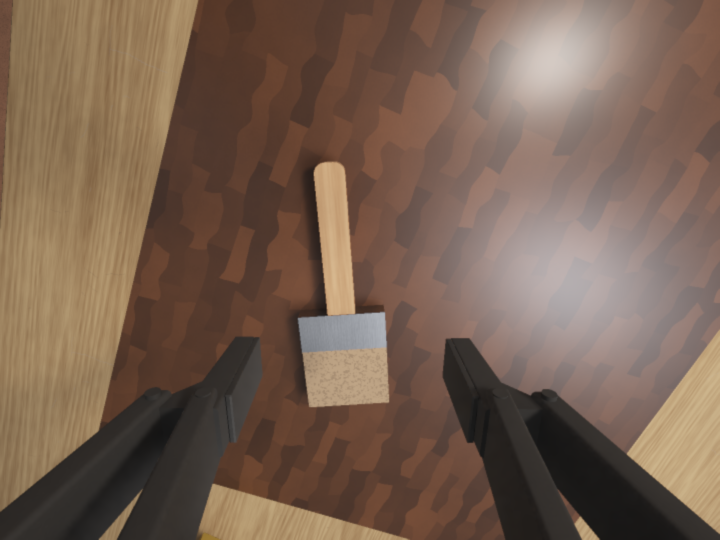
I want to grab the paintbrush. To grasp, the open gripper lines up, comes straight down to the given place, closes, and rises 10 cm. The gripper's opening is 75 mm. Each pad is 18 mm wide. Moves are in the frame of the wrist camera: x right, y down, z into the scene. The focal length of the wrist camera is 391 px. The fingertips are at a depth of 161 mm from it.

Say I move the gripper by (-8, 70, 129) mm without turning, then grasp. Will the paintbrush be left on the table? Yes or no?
Yes

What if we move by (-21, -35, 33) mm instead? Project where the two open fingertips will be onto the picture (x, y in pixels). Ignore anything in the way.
(235, 270) and (387, 272)

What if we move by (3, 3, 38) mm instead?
(286, 345) and (434, 346)

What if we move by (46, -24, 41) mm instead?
(371, 292) and (516, 293)

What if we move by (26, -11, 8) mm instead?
(326, 325) and (498, 326)
